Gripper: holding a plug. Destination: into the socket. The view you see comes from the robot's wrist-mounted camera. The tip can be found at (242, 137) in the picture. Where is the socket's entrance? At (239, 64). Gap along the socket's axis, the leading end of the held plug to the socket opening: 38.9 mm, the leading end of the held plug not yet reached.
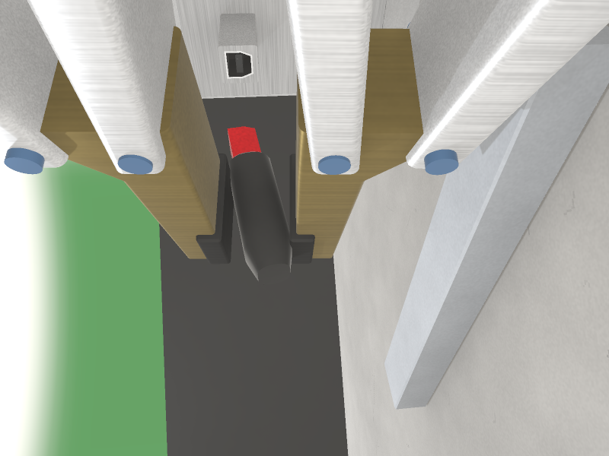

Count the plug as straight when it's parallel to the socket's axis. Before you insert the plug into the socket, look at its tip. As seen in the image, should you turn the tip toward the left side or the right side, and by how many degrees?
The right side, 9 degrees

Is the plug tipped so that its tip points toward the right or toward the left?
Its tip points toward the left.

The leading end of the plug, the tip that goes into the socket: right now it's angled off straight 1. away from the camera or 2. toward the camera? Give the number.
2

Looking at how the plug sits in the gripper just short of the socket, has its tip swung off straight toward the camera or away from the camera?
Its tip has swung 6° toward the camera.
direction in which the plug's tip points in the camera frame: [-0.24, -0.81, 0.54]
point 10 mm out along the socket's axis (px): (239, 80)
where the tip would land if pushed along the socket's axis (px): (241, 64)
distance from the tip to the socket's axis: 1 mm
